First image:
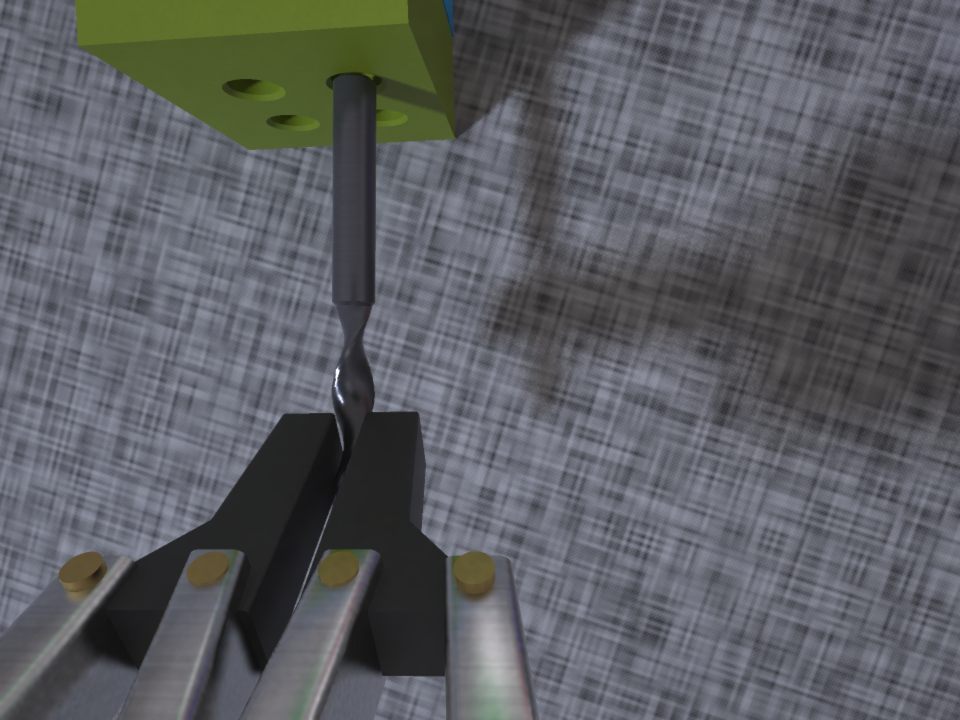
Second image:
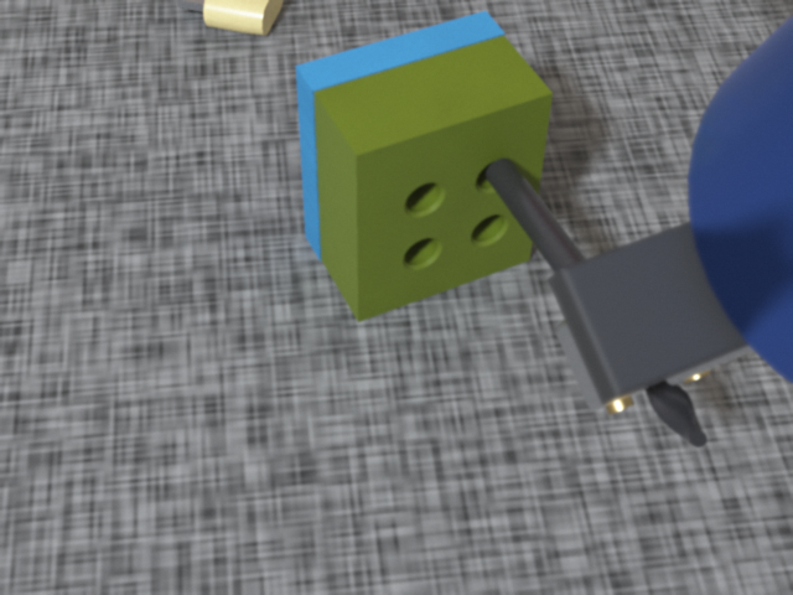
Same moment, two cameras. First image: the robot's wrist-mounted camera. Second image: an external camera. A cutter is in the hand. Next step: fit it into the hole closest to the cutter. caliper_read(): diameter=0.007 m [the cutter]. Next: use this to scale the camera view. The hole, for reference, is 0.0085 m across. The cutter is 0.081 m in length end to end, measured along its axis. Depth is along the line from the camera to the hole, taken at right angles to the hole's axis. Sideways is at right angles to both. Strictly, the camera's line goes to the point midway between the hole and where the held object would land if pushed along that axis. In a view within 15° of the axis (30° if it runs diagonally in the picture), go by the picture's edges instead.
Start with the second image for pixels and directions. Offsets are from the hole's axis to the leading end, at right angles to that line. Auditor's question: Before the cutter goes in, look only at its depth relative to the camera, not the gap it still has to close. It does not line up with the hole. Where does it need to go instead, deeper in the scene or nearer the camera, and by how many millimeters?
Deeper in the scene, 2.1 mm

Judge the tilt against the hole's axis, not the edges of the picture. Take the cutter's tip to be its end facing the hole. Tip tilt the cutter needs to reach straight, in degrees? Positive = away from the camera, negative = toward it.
-3.2°

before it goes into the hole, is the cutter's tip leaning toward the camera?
no

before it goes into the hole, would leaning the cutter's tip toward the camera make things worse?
no

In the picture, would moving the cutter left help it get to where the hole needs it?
Yes
